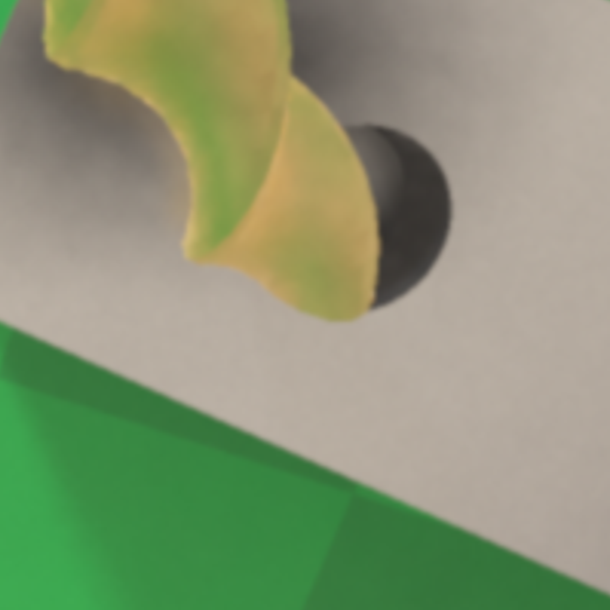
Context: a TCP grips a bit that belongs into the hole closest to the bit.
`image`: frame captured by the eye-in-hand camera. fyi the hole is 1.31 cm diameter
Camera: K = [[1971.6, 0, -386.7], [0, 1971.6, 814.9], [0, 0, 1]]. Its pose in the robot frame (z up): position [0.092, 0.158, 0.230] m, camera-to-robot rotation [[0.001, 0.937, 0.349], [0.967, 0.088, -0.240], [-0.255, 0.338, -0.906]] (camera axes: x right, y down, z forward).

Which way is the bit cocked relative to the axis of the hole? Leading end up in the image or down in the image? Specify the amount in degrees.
down, 24°

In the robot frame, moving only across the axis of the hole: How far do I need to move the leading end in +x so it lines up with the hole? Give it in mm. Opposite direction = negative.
-3

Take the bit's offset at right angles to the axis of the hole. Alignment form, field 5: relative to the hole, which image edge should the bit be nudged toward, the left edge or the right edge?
Right edge

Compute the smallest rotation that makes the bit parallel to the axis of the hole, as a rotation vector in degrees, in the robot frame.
[-17, 24, 0]

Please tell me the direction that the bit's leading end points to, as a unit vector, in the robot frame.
[0.40, 0.28, -0.87]

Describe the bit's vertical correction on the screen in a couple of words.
Move it up

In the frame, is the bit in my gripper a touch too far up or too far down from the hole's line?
down

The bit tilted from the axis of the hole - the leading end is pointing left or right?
right

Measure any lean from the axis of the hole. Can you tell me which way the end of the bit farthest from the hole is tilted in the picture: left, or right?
Left
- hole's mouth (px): [354, 220]
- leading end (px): [301, 265]
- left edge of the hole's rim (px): [259, 219]
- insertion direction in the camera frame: [0.26, -0.34, 0.91]
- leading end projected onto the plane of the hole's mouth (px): [298, 260]
